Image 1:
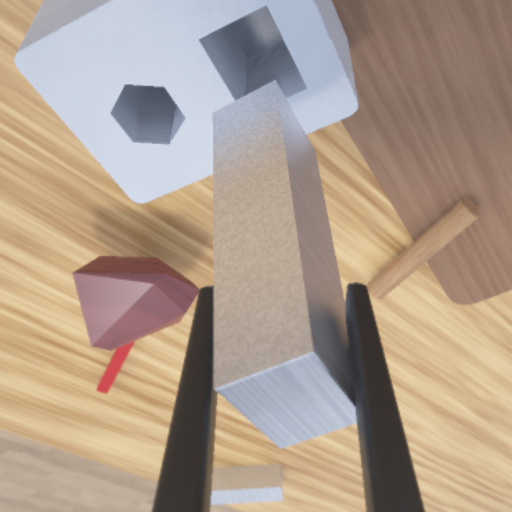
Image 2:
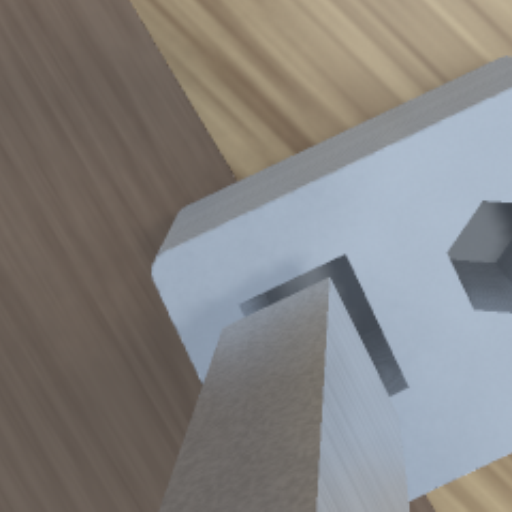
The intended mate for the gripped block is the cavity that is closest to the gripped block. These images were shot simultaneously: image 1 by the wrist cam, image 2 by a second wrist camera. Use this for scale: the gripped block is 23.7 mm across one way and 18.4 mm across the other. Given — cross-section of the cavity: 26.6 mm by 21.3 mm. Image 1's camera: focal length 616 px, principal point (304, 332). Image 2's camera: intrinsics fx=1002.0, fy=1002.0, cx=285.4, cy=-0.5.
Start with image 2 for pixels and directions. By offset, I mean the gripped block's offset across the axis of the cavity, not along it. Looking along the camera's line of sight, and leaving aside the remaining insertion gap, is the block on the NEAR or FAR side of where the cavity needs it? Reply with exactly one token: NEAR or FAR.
NEAR
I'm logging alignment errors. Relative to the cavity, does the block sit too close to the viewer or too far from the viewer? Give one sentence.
It sits too close to the viewer.
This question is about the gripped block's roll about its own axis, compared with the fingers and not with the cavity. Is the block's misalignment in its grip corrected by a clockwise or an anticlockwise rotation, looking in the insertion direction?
Clockwise
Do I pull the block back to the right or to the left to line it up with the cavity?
right
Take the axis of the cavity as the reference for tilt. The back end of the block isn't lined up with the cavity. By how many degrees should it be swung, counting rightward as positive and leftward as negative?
+4°
